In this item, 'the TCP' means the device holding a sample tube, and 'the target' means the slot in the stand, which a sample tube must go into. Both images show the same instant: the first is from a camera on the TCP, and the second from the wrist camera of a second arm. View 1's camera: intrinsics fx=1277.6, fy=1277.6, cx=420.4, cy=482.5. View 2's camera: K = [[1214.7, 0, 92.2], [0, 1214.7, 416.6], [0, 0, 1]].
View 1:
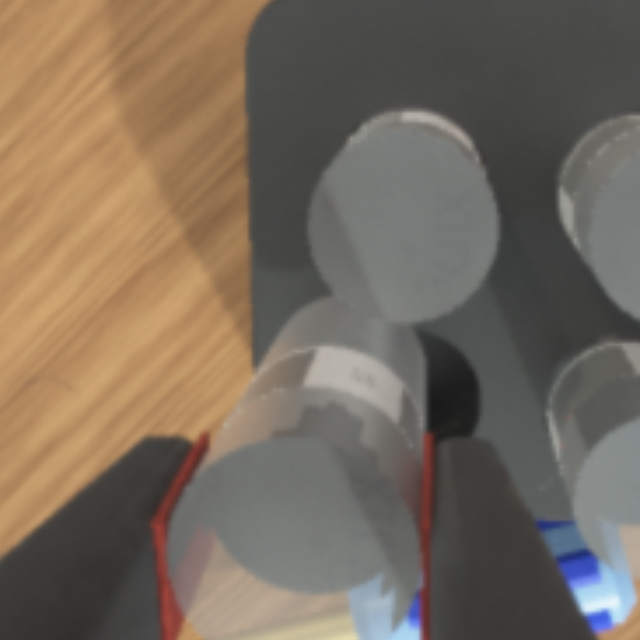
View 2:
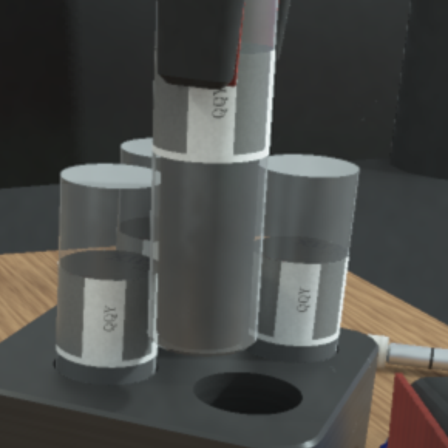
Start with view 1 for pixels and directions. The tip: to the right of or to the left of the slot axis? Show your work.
Tip at [348, 369], slot at [407, 402]
Gap along the axis ≈ 13.0 mm
Pushed straight in, it lands at [354, 348]
Its miss has a component of 52.4 px to the left
Scale that way ≈ 6.56 px/mm
Offset = 52.4 / 6.56 = 8.0 mm
Answer: Left
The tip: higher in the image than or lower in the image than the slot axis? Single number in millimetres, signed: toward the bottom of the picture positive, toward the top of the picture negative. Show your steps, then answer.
Tip at [348, 369], slot at [407, 402]
Gap along the axis ≈ 13.0 mm
Pushed straight in, it lands at [354, 348]
Its miss has a component of 53.5 px toward the top of the picture
Scale that way ≈ 6.37 px/mm
Offset = 53.5 / 6.37 = 8.4 mm
Answer: -8.4
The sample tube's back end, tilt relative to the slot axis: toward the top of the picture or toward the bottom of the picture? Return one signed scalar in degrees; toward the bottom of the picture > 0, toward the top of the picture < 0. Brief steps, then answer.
Tip at [348, 369]
50 mm back along its center line: [318, 473]
If it were straight, that would be at [318, 488]
The difference has a component of 15.1 px toward the top of the picture
At about 9.02 px/mm, that's 15.1 / 9.02 = 1.7 mm
Its back end leans asin(1.7 / 50) = 2° that way, so its tip points toward the bottom of the picture
Answer: -2
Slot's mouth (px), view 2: [247, 392]
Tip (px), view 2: [201, 339]
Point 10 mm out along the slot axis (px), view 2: [251, 347]
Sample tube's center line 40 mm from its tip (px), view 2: [210, 138]
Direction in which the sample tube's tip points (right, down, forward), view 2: [-0.01, 0.92, 0.40]
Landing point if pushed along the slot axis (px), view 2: [197, 398]
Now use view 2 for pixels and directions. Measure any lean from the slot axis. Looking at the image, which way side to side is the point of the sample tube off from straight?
Right
